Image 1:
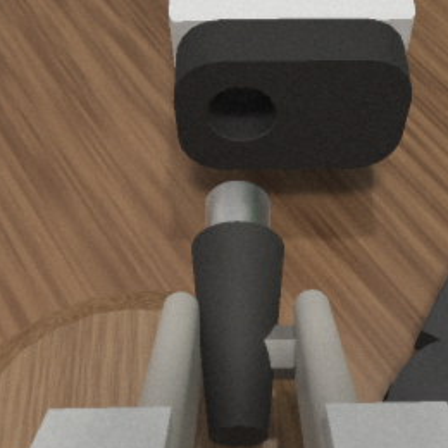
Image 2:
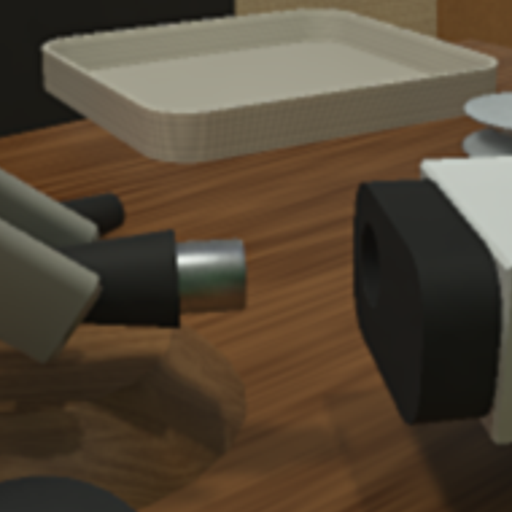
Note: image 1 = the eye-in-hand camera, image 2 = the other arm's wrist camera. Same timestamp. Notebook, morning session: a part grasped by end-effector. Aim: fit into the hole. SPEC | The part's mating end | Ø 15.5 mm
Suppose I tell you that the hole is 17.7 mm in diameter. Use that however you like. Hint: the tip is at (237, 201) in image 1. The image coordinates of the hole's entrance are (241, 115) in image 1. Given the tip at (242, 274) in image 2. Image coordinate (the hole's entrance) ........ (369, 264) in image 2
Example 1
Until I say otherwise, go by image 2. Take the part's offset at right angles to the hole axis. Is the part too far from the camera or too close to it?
Too far from the camera, by 1.5 mm.
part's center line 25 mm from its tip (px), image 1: (238, 289)
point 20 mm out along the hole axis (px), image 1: (242, 174)
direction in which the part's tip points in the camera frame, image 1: [-0.02, -0.88, 0.47]
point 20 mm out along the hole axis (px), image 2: (278, 270)
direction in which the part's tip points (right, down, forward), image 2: [0.99, -0.05, 0.13]
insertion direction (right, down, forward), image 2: [0.99, -0.05, 0.14]
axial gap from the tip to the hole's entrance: 27.7 mm
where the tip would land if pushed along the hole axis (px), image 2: (368, 266)
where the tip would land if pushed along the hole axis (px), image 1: (237, 118)
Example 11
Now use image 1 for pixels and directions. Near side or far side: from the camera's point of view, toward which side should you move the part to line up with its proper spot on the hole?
Near side
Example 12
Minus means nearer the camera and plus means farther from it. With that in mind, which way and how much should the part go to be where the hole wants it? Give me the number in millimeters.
-1.0 mm
